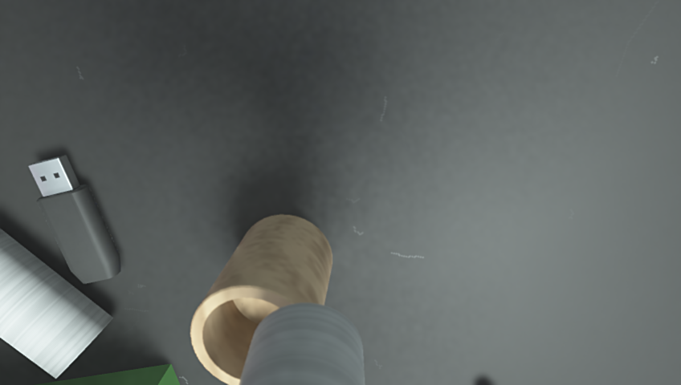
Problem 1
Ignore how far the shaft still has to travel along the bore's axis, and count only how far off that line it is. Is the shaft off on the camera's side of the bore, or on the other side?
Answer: the camera's side
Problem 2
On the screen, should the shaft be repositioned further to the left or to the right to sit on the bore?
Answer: It should be repositioned further to the left.
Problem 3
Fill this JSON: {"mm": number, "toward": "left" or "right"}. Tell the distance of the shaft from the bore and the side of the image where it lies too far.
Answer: {"mm": 14.0, "toward": "right"}
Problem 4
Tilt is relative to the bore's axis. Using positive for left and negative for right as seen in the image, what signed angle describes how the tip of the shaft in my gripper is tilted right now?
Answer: 4°
